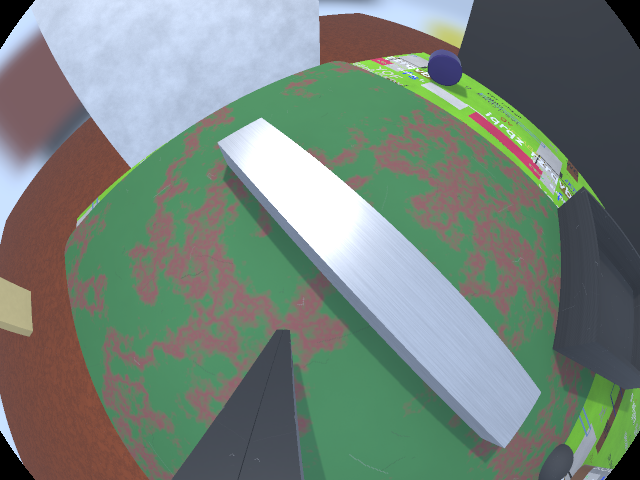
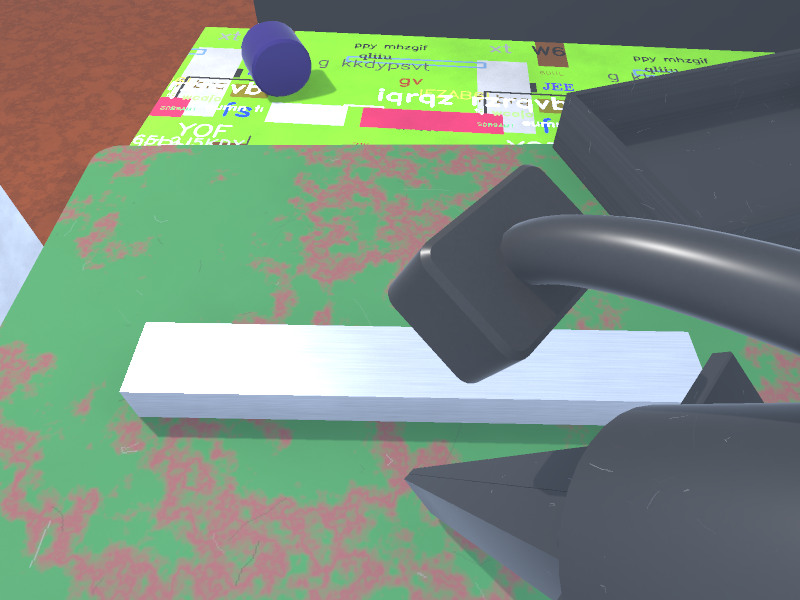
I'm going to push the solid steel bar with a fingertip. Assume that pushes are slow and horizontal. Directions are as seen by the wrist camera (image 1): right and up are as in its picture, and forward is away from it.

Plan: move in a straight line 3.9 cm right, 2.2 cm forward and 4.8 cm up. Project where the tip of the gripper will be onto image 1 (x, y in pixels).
(368, 231)

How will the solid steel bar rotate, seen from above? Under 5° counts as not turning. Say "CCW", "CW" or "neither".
CW

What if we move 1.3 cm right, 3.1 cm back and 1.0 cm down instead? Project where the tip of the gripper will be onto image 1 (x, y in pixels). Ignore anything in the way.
(315, 411)

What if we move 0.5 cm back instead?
(283, 349)

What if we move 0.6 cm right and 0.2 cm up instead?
(300, 340)

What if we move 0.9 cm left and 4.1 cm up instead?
(261, 248)

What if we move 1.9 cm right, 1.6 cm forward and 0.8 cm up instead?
(328, 316)
